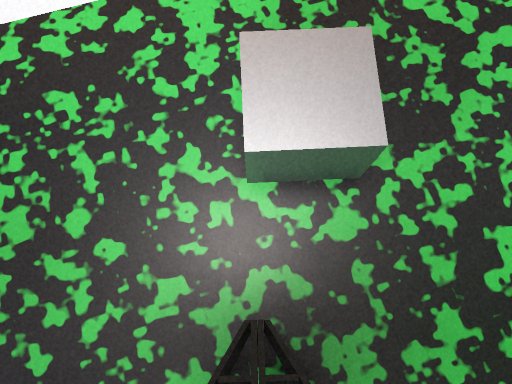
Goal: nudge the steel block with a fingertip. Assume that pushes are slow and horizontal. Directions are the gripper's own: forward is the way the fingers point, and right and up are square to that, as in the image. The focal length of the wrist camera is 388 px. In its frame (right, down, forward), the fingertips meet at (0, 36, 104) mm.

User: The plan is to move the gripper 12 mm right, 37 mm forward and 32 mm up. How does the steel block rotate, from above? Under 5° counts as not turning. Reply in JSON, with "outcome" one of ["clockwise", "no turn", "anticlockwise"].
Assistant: {"outcome": "no turn"}
